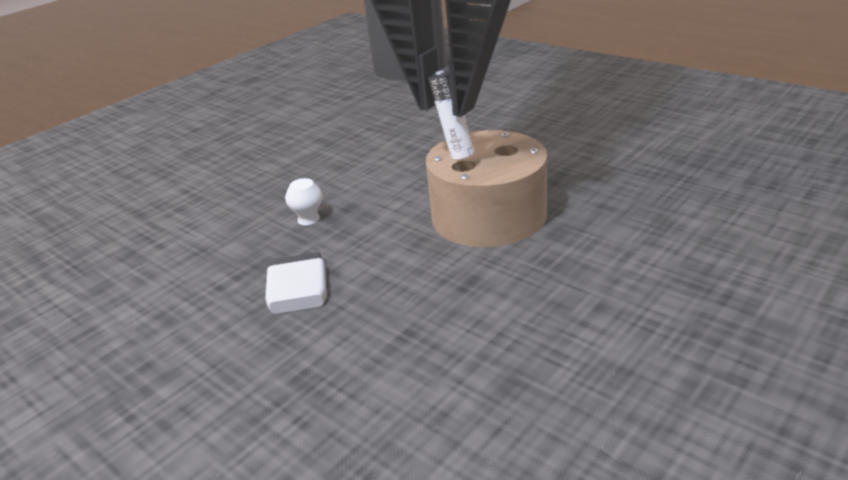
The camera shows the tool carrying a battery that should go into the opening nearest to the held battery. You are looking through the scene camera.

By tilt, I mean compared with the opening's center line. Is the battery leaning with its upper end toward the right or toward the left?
Its upper end is leaning toward the left.
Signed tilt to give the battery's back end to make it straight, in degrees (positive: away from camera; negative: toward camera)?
-8°
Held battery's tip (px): (463, 154)
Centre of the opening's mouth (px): (463, 166)
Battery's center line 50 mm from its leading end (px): (440, 74)
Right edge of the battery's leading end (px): (474, 151)
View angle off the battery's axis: 72°
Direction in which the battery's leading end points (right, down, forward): [0.28, 0.87, 0.40]
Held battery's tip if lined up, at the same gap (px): (462, 154)
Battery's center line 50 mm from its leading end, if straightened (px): (457, 74)
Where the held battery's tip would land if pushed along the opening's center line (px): (463, 165)
